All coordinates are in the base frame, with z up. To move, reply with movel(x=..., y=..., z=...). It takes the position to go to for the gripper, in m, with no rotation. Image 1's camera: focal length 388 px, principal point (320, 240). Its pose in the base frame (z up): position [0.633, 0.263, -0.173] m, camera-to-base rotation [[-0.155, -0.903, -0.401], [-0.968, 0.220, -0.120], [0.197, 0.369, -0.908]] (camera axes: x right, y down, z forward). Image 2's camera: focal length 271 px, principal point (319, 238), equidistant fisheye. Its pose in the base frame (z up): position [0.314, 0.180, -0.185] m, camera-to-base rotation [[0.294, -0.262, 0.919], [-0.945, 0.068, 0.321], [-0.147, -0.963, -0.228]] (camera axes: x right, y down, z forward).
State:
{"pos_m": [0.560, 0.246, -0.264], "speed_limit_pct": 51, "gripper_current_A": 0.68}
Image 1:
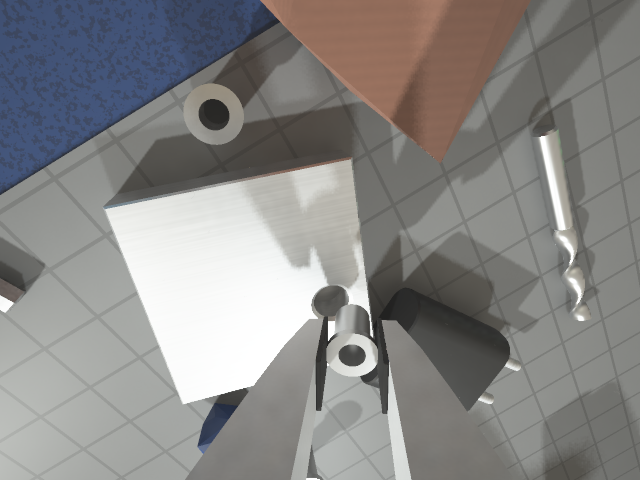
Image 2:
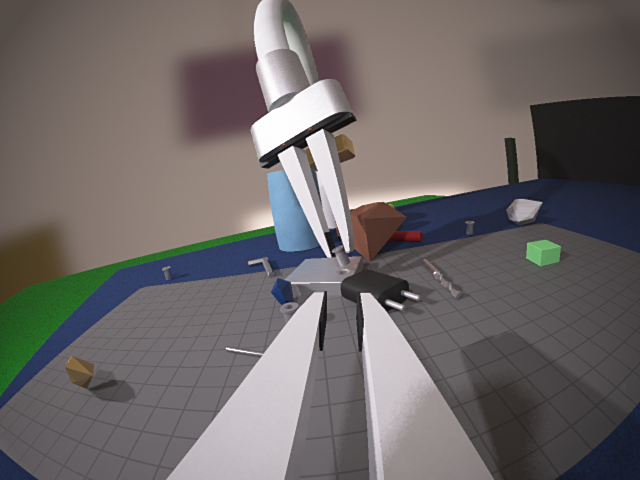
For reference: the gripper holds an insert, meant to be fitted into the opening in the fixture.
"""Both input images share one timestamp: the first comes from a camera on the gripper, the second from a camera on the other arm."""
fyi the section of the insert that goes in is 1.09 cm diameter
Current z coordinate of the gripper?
-0.264
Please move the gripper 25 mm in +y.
movel(x=0.560, y=0.271, z=-0.264)
